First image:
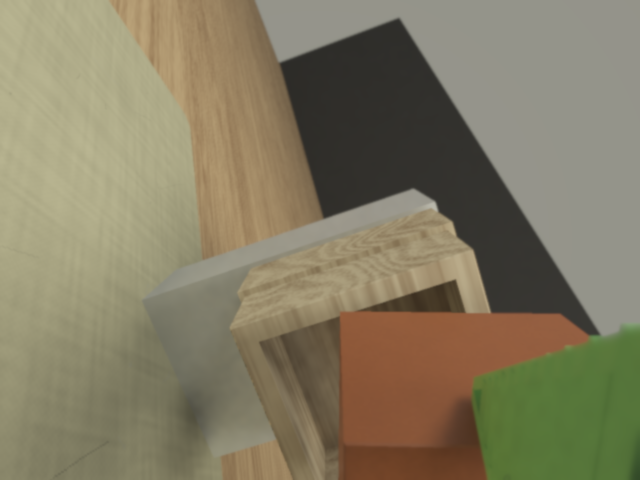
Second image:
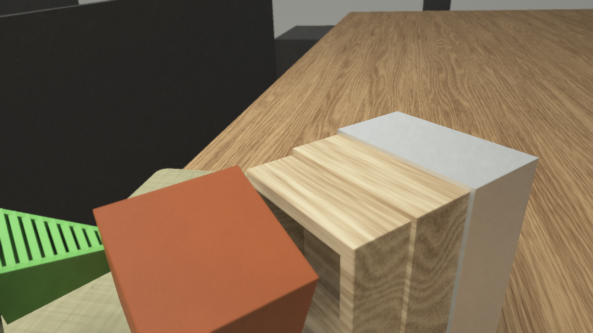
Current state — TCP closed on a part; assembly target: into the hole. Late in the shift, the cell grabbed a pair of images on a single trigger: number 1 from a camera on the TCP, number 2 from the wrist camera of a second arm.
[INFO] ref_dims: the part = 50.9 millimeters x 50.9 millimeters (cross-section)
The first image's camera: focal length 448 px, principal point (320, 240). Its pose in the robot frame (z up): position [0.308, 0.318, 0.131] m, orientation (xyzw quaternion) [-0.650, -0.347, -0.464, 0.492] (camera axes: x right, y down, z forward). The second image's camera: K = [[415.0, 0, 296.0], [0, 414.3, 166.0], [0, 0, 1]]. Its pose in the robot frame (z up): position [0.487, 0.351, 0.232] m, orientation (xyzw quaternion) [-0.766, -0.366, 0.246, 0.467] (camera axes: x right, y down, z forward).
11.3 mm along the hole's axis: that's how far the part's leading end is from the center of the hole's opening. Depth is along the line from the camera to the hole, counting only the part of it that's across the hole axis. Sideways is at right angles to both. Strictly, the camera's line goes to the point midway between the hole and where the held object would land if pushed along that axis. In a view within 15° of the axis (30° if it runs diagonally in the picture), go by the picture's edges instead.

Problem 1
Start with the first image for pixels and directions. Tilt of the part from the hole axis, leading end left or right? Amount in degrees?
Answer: Right, 1°
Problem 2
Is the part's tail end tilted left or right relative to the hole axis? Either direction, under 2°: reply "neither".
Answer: neither
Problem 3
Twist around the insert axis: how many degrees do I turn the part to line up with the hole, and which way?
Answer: 19°, counterclockwise
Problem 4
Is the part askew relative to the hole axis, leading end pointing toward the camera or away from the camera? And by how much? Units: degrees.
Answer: Away, 1°
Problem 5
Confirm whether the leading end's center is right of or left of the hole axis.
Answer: Right
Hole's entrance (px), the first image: (386, 398)
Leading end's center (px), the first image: (442, 410)
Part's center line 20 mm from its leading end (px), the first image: (465, 467)
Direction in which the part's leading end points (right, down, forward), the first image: [0.03, -0.21, 0.98]
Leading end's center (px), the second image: (267, 260)
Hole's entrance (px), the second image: (294, 276)
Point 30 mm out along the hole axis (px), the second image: (223, 311)
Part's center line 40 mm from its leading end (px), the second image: (156, 310)
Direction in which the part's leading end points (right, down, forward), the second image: [0.84, -0.28, 0.47]
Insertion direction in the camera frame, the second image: [0.82, -0.28, 0.50]
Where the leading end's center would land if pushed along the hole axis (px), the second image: (293, 249)
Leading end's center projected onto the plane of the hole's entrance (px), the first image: (432, 385)
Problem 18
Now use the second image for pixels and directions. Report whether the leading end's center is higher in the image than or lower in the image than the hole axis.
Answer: Higher
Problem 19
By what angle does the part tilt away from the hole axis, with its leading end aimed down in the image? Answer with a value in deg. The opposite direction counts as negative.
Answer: 0
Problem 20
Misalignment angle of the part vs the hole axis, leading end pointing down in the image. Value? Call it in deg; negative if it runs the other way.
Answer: 0
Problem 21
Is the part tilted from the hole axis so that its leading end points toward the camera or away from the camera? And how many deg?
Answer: Toward, 1°
